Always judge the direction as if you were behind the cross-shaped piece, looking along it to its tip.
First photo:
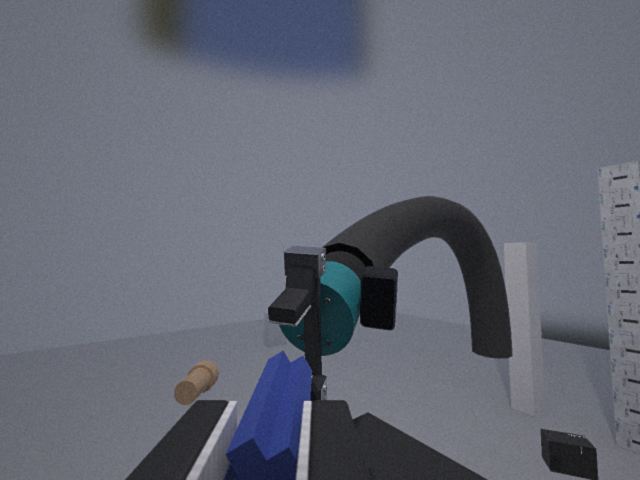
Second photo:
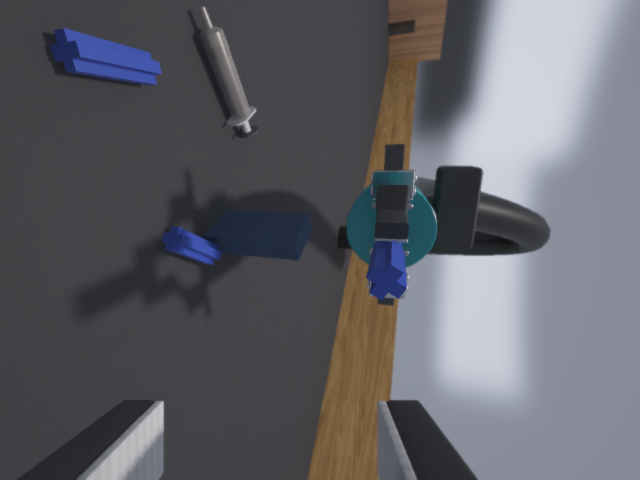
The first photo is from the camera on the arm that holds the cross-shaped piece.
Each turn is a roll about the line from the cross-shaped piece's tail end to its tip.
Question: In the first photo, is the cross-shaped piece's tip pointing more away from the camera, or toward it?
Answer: Away
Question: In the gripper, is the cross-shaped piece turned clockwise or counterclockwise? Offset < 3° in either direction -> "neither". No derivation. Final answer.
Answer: Counterclockwise
